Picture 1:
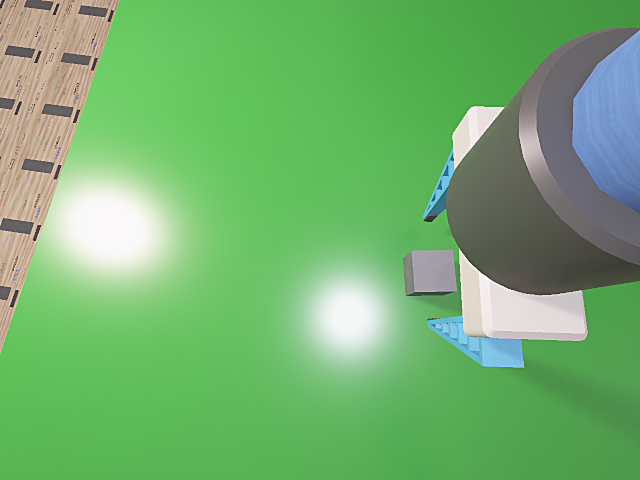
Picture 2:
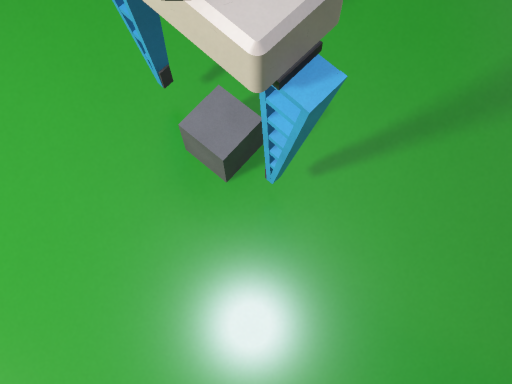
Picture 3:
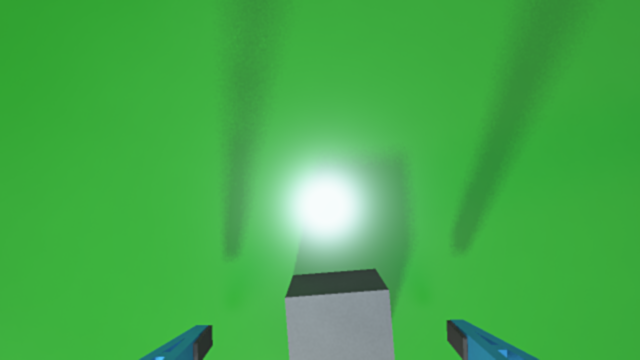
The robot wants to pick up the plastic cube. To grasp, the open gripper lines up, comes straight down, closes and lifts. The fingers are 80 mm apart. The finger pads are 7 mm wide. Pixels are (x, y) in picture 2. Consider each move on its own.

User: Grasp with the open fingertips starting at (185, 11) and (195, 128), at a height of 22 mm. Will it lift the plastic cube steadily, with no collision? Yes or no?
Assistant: No

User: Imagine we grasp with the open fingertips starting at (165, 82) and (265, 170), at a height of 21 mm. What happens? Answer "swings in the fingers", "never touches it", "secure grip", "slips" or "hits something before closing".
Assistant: secure grip

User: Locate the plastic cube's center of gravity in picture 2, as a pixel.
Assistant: (222, 134)

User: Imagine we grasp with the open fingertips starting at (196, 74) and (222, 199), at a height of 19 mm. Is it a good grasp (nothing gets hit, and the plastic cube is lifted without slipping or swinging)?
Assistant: No

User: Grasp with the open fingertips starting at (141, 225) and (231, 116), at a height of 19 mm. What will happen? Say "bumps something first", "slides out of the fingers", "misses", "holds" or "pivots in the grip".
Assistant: bumps something first

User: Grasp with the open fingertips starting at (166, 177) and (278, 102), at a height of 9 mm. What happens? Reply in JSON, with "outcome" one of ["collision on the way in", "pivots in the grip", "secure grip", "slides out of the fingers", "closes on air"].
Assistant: {"outcome": "secure grip"}

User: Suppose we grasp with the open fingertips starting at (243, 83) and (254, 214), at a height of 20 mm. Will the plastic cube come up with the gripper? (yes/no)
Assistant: no

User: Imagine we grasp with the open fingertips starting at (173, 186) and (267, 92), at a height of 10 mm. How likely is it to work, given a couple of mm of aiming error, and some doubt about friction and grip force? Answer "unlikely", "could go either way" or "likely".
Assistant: likely

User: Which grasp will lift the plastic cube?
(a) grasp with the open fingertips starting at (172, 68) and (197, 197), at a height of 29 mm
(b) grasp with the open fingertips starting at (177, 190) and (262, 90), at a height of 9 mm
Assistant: (b)

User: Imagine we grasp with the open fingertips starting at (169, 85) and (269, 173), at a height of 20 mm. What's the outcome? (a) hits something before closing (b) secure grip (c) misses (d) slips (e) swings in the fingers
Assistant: b

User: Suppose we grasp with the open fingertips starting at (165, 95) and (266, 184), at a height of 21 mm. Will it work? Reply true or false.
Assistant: true
